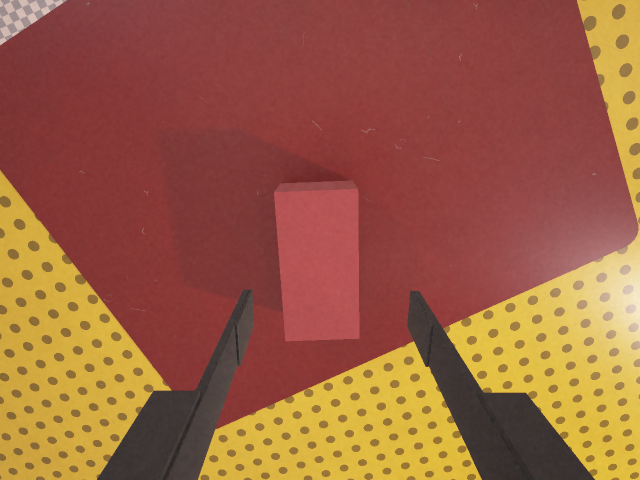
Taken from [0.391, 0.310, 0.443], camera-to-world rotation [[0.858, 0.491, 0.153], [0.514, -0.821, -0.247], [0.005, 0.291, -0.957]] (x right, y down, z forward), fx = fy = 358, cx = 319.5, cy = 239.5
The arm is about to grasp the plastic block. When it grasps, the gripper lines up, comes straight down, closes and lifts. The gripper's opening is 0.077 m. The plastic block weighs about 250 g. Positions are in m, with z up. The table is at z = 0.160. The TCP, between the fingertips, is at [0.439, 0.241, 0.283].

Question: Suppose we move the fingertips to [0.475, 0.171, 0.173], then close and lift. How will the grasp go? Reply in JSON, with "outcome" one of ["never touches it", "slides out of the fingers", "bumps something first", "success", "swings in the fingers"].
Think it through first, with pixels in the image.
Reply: Open fingertips: [274, 329] and [364, 329]
Their height above the table: 0.013 m
Way in: clear.
The fingers overlap it by 0.030 m from their tips.
They meet a corner or a slope.
That's too steep for friction to hold.
Answer: {"outcome": "slides out of the fingers"}
